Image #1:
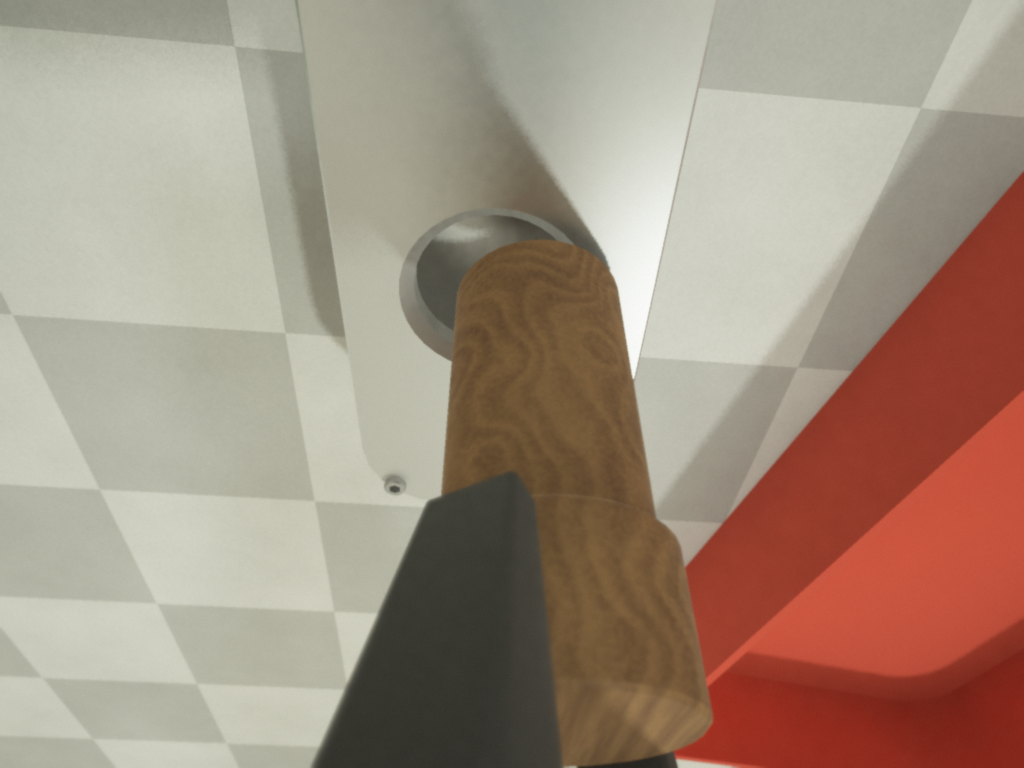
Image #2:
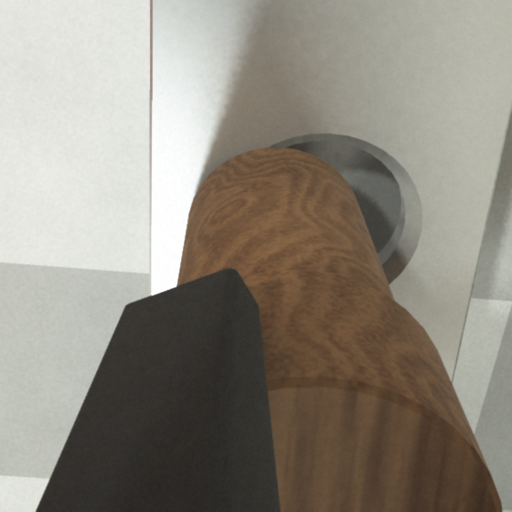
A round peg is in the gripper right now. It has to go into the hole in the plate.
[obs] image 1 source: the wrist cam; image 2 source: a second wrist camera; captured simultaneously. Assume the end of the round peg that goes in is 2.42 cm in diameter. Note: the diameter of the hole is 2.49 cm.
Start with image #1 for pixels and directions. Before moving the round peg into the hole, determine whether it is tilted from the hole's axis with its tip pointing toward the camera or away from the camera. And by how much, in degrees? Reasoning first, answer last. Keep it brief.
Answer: If it were straight, the round peg would be seen about 34° from end-on
It's seen about 42° from end-on
Its back end leans 42 - 34 = 8° away from the camera, so its tip points toward the camera
Answer: toward, 8°
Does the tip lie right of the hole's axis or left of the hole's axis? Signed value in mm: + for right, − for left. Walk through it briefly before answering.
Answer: Tip at (537, 306), hole at (495, 297)
Gap along the axis ≈ 1.8 mm
Pushed straight in, it lands at (537, 299)
Its miss has a component of 42.3 px right
Scale that way ≈ 6.63 px/mm
Offset = 42.3 / 6.63 = 6.4 mm
Answer: 6.4
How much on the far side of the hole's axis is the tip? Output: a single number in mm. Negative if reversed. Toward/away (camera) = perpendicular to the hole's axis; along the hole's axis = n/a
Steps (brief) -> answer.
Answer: Image #1: tip at (537, 306), hole at (495, 297)
Image #2: tip at (274, 230), hole at (319, 226)
Let g be the gap along the axis, d the offset away from image #1's camera, and s the offset to the right in image #1
s ≈ 6.4 mm
In image #1 it looks 1.1 mm out along the axis: 0.55 g + 0.83 d - 0.05 s = 1.1
In image #2 it looks -0.5 mm out along the axis: 0.52 g - 0.84 d - 0.16 s = -0.5
Solving: g = 1.8 mm, d = 0.5 mm
Answer: 0.5
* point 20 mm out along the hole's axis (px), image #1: (491, 383)
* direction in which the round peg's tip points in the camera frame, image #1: [0.00, -0.75, 0.66]
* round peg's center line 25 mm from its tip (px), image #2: (283, 321)
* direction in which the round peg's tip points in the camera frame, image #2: [0.01, -0.31, 0.95]
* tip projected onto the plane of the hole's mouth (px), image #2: (273, 224)
